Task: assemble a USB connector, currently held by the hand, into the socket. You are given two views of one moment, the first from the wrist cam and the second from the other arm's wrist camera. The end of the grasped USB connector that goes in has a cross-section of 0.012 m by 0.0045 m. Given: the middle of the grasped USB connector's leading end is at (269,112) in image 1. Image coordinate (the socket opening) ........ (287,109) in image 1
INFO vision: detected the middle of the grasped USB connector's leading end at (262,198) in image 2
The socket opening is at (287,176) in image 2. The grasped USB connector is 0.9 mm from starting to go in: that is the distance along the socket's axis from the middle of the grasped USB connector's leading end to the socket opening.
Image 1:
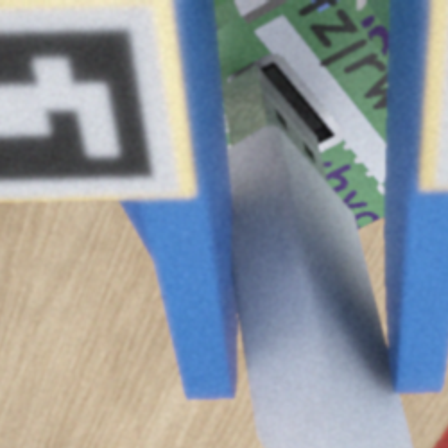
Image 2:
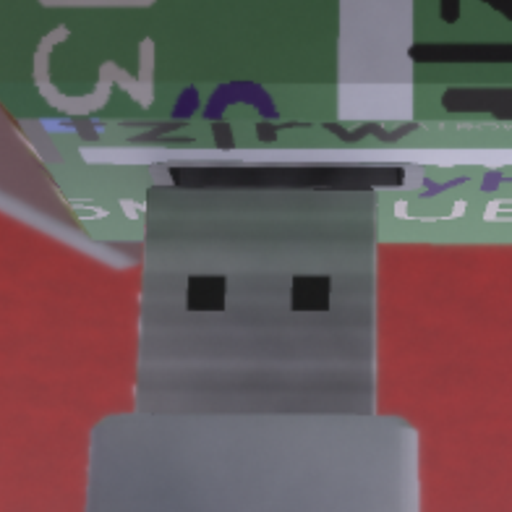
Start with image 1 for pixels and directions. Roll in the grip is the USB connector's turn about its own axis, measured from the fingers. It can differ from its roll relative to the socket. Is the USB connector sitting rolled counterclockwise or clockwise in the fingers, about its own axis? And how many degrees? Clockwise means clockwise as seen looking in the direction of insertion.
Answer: Counterclockwise, 31°
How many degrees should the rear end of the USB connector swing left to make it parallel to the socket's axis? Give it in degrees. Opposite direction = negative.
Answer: +5
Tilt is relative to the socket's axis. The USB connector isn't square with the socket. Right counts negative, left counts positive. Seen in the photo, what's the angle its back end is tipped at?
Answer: -5°
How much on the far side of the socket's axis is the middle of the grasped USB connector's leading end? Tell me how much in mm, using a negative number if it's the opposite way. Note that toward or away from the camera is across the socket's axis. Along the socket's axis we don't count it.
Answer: -0.5
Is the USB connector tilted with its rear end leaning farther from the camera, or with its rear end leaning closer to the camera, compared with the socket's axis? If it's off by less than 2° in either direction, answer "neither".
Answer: Closer
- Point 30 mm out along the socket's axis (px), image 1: (303,327)
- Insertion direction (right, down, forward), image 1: [-0.08, -0.81, 0.58]
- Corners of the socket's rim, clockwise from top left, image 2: (167,165), (405,166), (403,186), (174,185)
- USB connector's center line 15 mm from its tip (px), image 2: (254,491)
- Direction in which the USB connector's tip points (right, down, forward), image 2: [0.00, -0.89, 0.46]
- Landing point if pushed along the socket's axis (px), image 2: (263,181)
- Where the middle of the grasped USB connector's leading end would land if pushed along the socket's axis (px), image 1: (269,106)
